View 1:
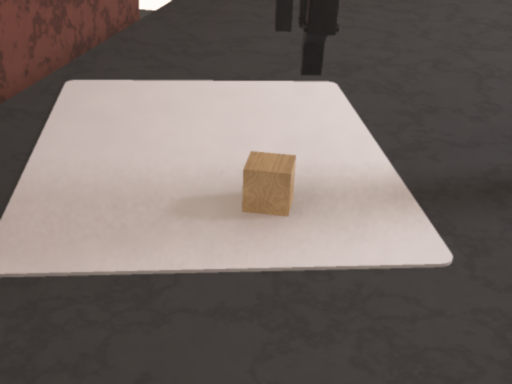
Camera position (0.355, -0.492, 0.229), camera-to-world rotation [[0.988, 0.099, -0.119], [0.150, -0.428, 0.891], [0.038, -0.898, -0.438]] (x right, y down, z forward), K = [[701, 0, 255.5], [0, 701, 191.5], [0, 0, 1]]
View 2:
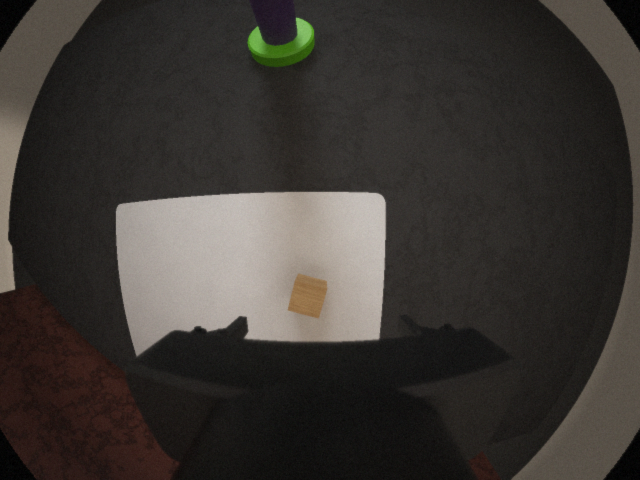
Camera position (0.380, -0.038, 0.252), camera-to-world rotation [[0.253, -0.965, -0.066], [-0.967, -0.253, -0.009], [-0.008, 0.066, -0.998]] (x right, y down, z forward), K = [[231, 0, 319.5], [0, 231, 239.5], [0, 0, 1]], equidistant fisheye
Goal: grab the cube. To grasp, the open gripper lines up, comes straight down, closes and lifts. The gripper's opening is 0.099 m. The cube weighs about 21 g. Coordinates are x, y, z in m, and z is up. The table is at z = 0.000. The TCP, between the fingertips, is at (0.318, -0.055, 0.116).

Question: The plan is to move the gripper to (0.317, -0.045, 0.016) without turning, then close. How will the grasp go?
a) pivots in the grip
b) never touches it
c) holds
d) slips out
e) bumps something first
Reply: c

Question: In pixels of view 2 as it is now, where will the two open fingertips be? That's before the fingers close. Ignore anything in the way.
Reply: (267, 283) and (359, 283)

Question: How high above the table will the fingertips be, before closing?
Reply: 0.016 m

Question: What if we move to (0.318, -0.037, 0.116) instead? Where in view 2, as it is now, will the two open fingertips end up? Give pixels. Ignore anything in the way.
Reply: (222, 315) and (372, 317)

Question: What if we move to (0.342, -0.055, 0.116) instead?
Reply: (253, 291) and (409, 288)

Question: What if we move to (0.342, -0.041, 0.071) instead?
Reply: (253, 271) and (373, 270)

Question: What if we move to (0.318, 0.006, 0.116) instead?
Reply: (171, 295) and (306, 303)

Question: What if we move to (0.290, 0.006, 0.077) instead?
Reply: (194, 311) and (301, 318)

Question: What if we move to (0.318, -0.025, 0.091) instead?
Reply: (221, 299) and (350, 301)

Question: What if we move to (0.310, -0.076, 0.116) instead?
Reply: (275, 343) and (420, 337)

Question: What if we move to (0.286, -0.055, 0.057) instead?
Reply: (261, 327) and (367, 327)
